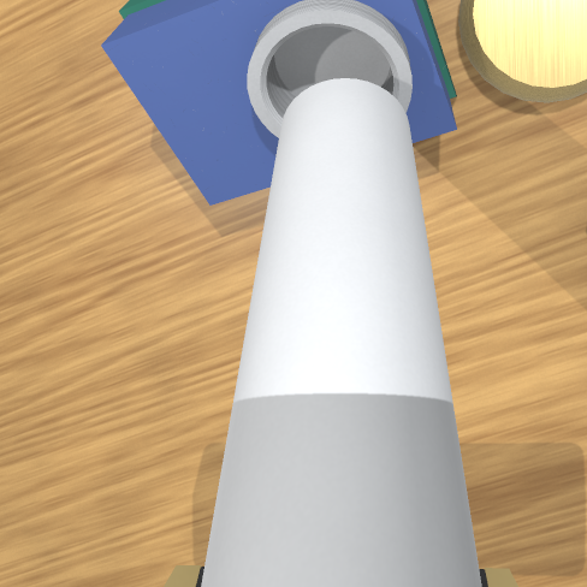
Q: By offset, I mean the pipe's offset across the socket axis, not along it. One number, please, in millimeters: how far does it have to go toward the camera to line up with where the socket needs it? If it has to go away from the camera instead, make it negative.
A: +8.3 mm
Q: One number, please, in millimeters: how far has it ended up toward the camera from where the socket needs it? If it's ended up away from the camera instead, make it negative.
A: -8.3 mm
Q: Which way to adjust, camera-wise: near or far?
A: Near.
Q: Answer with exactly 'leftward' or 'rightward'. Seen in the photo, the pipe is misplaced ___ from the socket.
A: rightward
